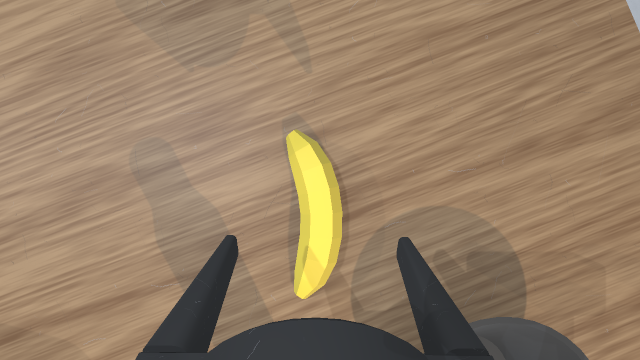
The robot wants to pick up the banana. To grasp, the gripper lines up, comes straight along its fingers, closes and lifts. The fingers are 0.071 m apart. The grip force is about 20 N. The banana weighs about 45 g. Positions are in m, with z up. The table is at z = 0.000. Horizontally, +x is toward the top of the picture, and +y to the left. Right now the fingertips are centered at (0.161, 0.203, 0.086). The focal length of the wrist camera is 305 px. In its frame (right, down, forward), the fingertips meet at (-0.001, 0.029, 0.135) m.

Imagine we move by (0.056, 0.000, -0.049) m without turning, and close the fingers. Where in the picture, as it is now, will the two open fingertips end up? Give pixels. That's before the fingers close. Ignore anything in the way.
(259, 139) and (375, 140)

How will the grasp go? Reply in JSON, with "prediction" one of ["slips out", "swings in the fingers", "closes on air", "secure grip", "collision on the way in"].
{"prediction": "closes on air"}
